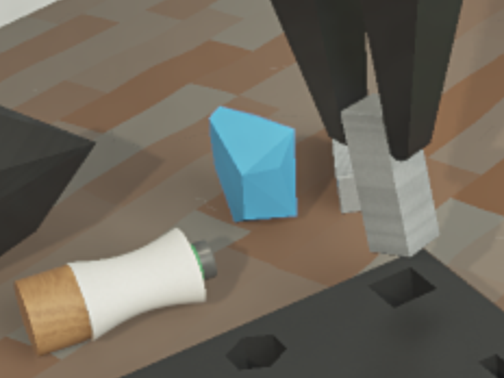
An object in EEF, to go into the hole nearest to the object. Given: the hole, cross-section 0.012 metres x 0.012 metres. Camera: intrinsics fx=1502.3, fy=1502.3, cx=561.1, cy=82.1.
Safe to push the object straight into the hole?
No. Swing the object's tail end 5 degrees to the right and 9 degrees nearer to the camera, pivoting on its tip. Turn it 23 degrees clockwise, as seen from its tail end. Shift the object 2 mm to the left. Then slide it straight in.

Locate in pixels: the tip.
[405, 244]

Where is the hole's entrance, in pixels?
[402, 287]

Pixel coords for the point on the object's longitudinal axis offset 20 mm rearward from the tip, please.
[389, 165]

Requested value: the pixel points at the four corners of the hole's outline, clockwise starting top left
[367, 285], [410, 266], [437, 288], [393, 308]

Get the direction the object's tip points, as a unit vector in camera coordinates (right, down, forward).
[0.15, 0.94, 0.32]

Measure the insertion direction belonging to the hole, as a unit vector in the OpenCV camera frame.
[0.05, 0.89, 0.45]

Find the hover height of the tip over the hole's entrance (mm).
11

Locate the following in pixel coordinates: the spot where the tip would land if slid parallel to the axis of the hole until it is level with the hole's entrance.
[409, 285]
